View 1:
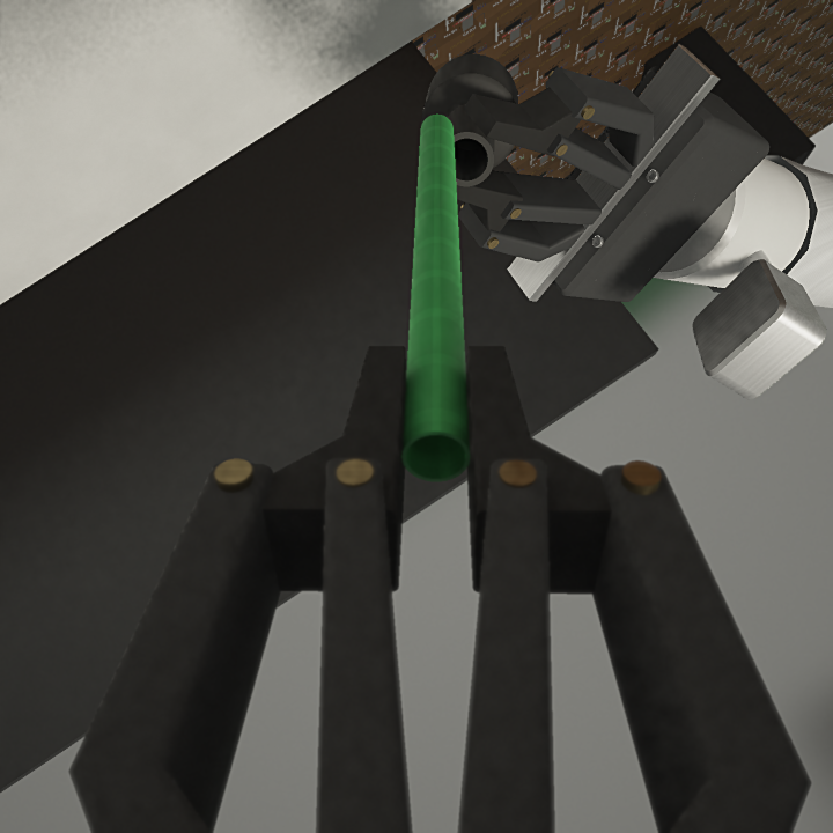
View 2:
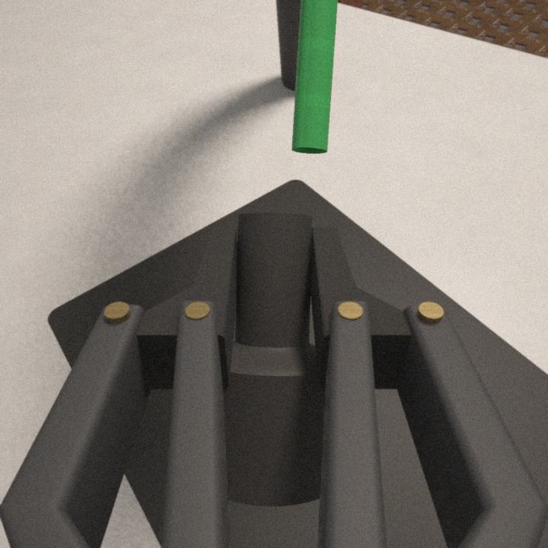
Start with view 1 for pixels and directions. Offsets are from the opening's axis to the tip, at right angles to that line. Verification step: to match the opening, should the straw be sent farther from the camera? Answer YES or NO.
YES

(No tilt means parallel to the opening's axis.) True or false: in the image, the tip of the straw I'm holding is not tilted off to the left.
False

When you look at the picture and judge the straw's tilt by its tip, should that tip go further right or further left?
The tip should go further right.

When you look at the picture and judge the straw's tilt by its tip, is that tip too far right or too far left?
The tip is too far left.

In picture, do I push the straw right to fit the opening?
Yes

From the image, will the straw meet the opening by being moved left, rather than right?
No
